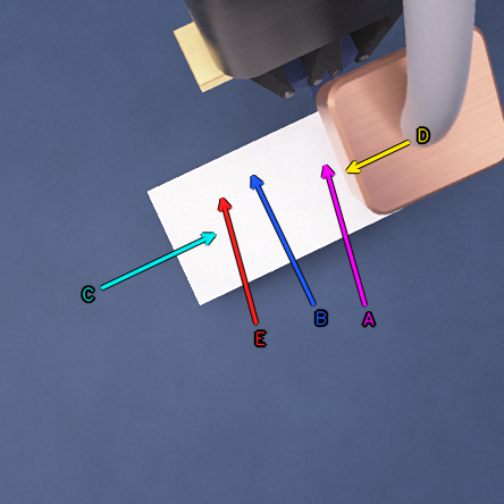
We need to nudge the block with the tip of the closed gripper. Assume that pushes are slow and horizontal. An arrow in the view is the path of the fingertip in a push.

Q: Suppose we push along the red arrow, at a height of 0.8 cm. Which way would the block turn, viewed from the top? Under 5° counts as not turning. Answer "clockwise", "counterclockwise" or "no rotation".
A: clockwise

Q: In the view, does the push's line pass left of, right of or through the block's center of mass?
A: Left of it

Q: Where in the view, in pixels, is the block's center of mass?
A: (279, 204)

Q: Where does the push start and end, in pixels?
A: From (256, 322) to (222, 199)
